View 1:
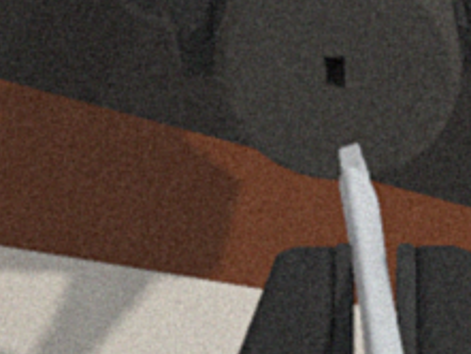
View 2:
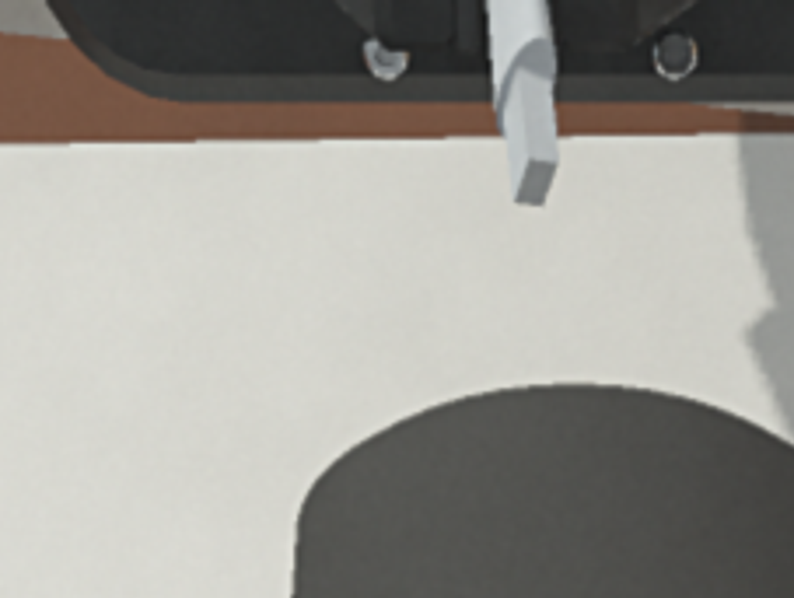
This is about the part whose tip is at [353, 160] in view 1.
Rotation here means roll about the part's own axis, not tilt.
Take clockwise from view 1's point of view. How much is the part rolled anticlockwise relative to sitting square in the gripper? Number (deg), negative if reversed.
+16.2
